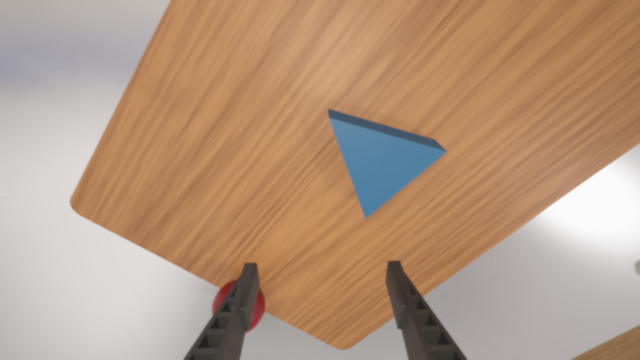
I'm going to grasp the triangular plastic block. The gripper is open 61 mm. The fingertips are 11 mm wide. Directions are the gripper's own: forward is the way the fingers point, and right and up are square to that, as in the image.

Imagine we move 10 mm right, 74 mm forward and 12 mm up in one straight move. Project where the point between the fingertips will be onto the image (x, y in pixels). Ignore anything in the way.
[335, 178]

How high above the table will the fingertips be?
16 mm

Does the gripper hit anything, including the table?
Yes.

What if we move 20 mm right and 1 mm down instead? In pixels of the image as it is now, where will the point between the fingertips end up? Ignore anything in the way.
[365, 272]

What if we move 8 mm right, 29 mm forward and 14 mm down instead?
[335, 253]

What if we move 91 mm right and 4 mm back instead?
[517, 276]

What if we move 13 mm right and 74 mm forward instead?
[339, 193]
